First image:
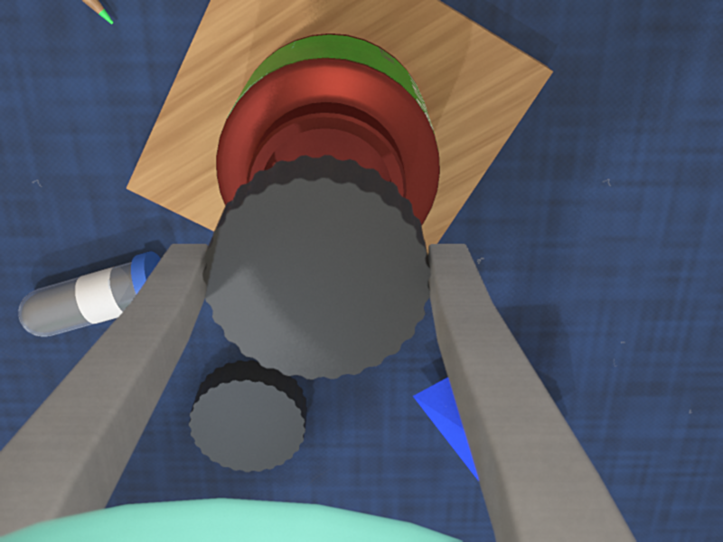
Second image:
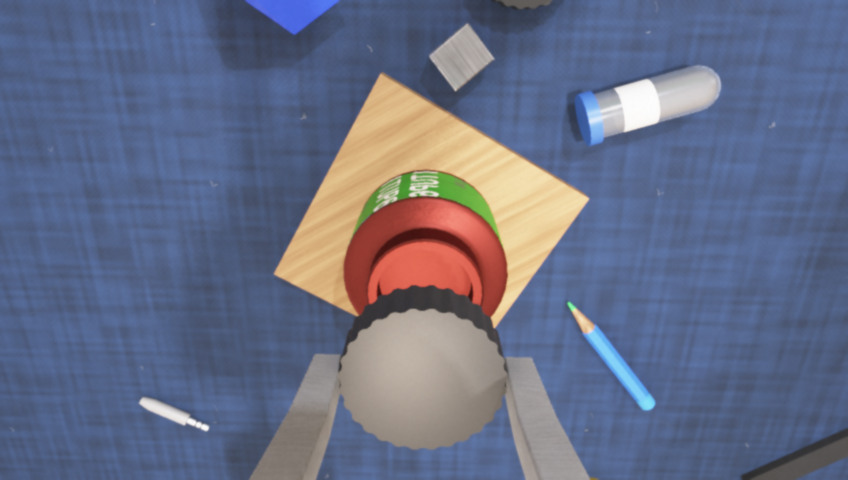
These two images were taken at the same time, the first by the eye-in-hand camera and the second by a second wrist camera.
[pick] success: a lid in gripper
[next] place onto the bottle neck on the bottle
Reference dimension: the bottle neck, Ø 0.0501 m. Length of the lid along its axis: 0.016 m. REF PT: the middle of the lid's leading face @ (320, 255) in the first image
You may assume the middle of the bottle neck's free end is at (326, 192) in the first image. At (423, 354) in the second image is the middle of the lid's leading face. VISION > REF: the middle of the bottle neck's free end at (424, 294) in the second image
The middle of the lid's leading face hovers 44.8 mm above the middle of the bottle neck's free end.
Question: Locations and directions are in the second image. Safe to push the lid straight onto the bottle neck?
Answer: Yes. It's lined up and straight, so guide it straight on.
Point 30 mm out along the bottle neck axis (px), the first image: (322, 232)
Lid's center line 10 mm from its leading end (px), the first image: (318, 273)
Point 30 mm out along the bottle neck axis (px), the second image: (423, 332)
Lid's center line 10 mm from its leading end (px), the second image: (422, 371)
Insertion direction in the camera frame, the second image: [0.01, -0.37, 0.93]
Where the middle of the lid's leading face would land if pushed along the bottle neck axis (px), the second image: (424, 294)
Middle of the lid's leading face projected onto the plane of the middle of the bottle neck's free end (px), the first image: (326, 192)
